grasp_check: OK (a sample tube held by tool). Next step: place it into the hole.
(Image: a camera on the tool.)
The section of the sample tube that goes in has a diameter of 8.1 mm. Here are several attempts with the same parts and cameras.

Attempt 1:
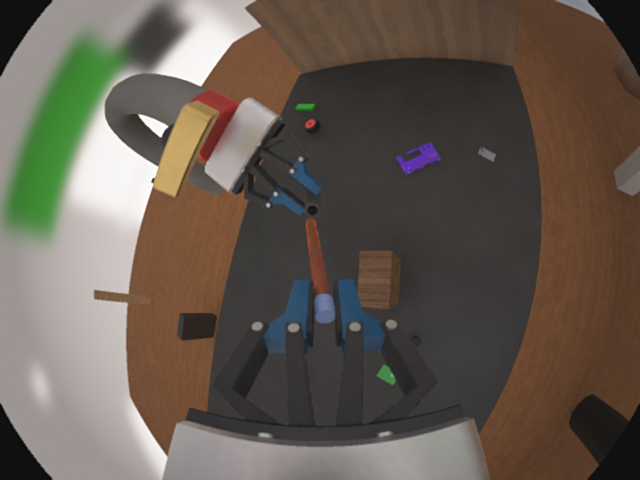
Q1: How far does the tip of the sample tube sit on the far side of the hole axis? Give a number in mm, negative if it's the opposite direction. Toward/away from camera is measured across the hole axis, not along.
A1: 0
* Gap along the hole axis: 26 mm

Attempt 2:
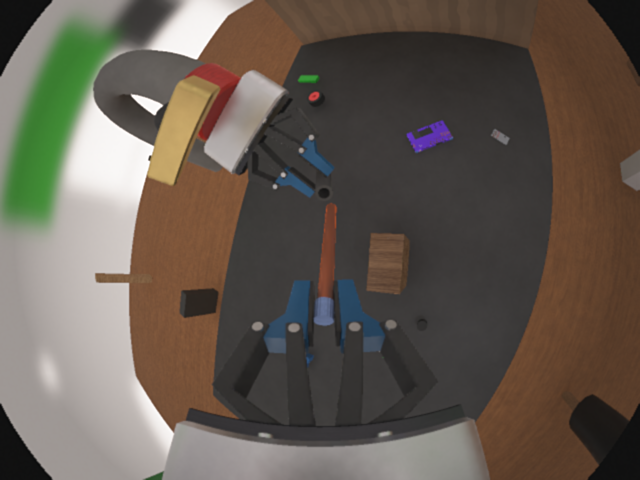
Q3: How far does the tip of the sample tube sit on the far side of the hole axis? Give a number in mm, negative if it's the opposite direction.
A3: 4
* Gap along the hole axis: 19 mm

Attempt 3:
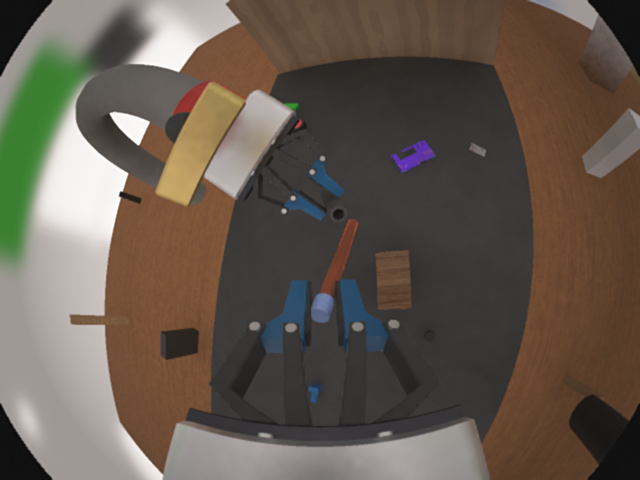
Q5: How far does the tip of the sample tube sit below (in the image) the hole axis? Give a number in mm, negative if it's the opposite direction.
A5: 3
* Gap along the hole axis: 13 mm

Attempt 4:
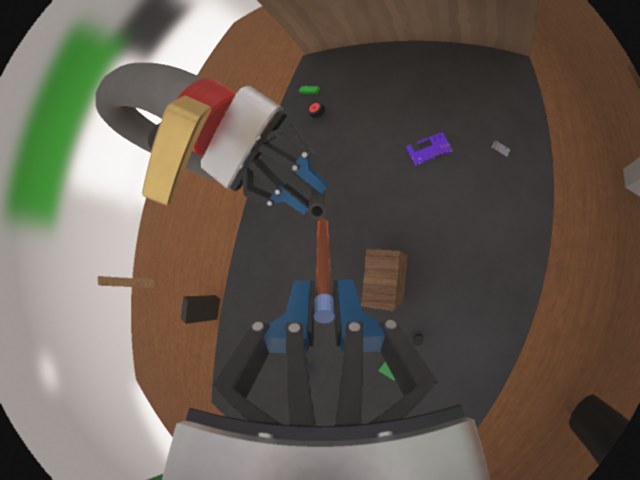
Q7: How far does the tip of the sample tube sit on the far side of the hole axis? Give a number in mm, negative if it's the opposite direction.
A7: 4
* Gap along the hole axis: 11 mm

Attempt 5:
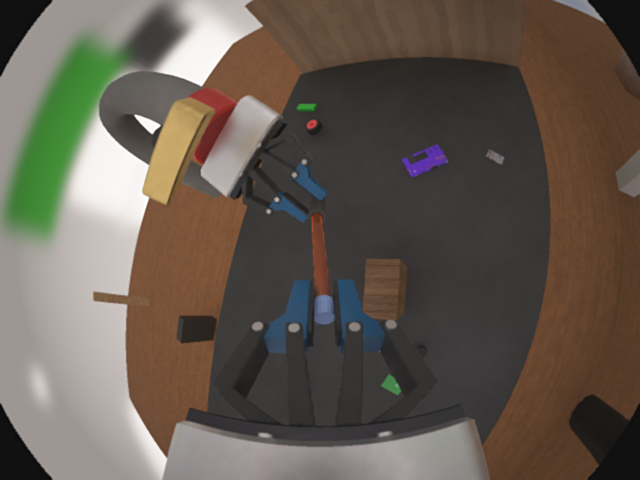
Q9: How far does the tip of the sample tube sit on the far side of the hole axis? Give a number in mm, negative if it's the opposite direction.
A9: -4
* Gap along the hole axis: 8 mm

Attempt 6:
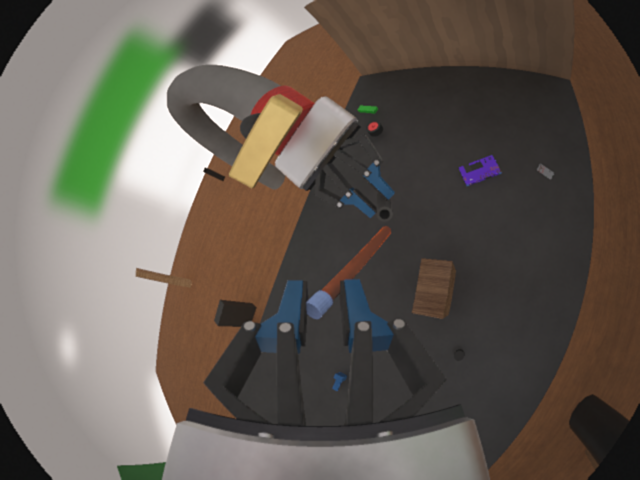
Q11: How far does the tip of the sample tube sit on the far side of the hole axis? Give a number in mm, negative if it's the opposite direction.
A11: -1
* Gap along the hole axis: 37 mm

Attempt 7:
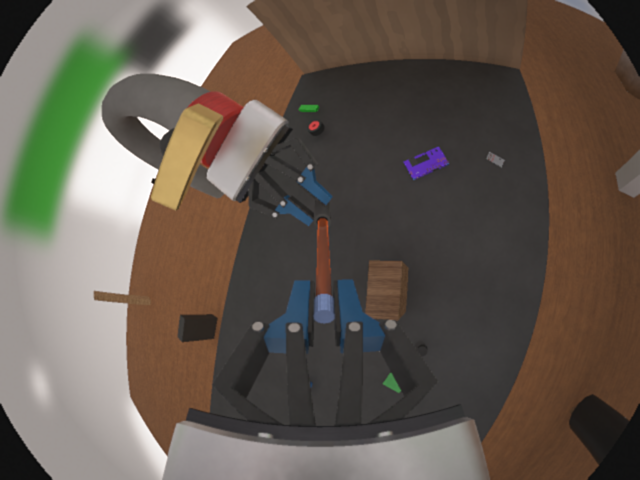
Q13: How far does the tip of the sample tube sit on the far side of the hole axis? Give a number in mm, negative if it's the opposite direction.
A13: -5
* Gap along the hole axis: 11 mm

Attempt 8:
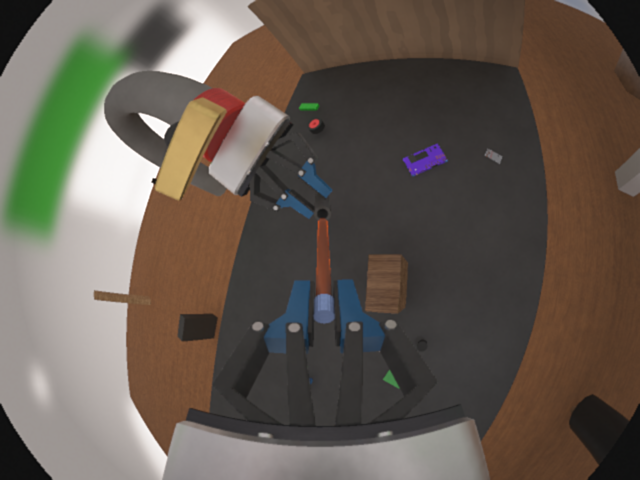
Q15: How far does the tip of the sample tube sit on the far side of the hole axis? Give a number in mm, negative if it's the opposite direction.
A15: 0
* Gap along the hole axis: 17 mm
